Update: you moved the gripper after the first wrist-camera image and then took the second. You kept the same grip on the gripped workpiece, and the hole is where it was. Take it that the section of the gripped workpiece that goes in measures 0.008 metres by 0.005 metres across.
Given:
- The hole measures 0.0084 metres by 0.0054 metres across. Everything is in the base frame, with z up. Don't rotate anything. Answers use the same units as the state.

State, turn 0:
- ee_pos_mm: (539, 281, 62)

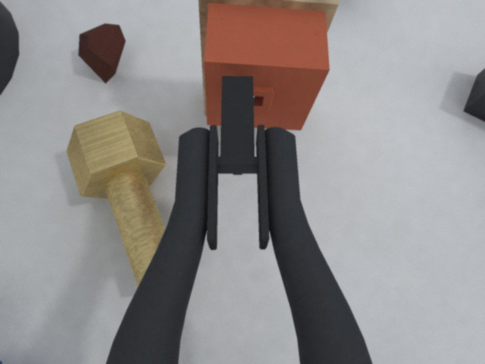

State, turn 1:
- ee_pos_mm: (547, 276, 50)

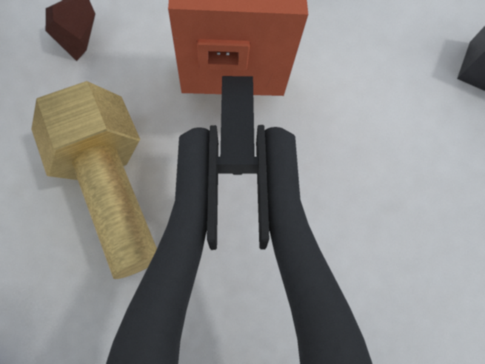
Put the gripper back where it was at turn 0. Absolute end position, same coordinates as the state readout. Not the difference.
(539, 281, 62)
